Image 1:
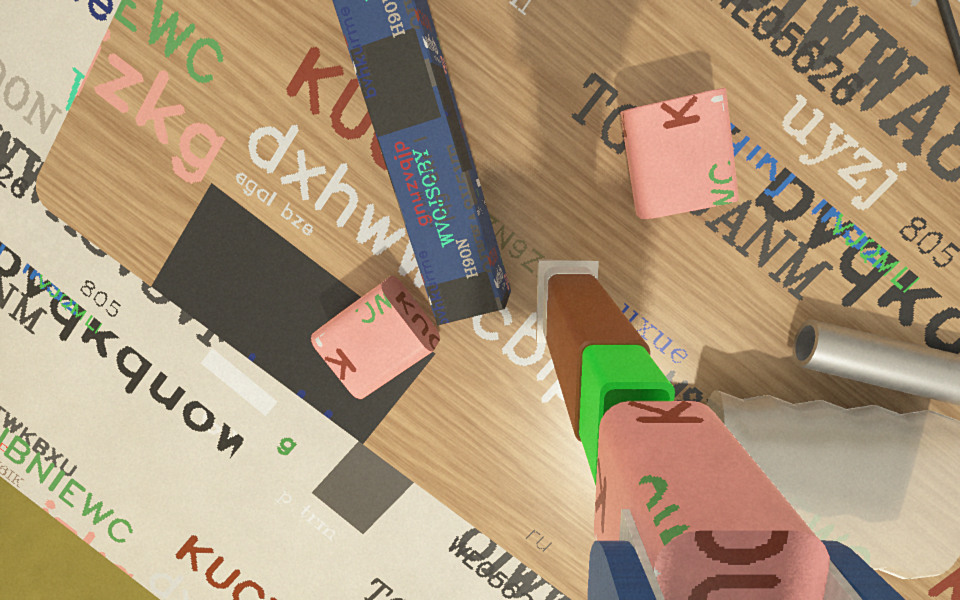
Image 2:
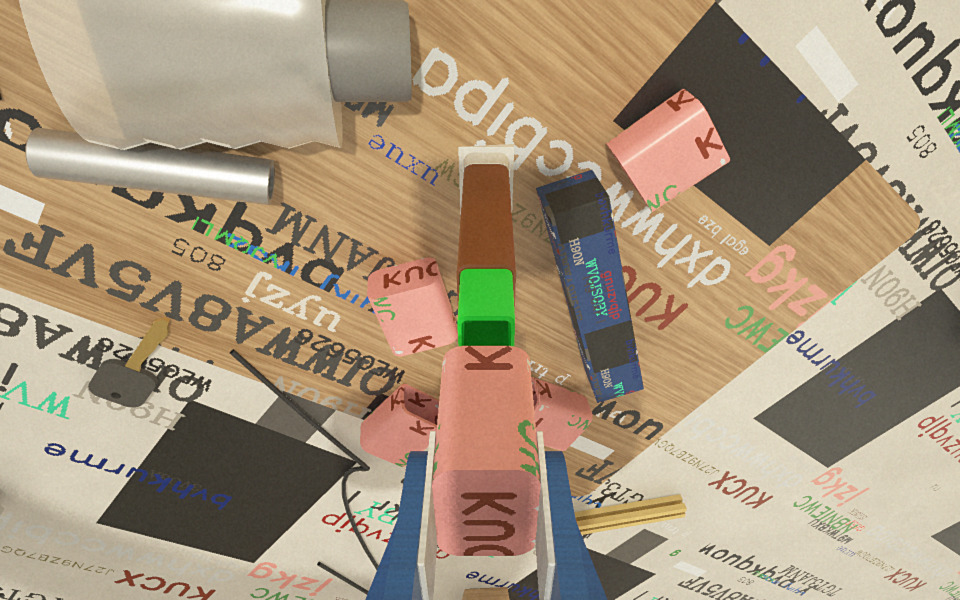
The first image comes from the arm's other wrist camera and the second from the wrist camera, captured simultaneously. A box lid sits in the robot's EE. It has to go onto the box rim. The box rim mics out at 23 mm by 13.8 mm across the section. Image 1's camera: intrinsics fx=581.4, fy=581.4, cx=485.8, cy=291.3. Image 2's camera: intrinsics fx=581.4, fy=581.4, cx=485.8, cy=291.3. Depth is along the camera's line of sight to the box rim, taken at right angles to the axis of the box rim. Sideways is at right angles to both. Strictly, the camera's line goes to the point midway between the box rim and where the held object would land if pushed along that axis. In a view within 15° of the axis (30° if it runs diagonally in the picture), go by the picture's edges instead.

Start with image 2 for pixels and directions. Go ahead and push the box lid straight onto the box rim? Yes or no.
Yes. It's lined up and straight, so slide it straight on.

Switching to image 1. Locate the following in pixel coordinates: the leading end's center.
(653, 478)

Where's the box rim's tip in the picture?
(634, 438)

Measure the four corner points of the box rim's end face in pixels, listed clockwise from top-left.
(600, 382), (675, 382), (665, 491), (594, 491)

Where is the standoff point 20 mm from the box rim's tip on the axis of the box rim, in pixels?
(665, 503)

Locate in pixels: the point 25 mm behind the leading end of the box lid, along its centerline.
(709, 592)

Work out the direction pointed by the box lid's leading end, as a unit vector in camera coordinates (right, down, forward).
[0.00, -0.26, 0.97]

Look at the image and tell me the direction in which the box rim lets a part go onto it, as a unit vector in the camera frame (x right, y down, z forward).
[0.00, -0.26, 0.97]

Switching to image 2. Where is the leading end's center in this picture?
(486, 390)

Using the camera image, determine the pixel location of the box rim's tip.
(486, 351)

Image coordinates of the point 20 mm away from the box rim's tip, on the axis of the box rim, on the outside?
(486, 413)

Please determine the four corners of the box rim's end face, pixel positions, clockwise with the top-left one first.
(457, 315), (515, 315), (512, 384), (459, 384)

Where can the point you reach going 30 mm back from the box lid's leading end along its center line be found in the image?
(486, 507)

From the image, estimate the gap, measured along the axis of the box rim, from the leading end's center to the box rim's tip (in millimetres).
13 mm

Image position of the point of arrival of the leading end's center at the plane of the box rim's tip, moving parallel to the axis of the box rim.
(486, 351)

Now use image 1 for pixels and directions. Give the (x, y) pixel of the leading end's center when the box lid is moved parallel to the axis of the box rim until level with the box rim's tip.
(634, 438)
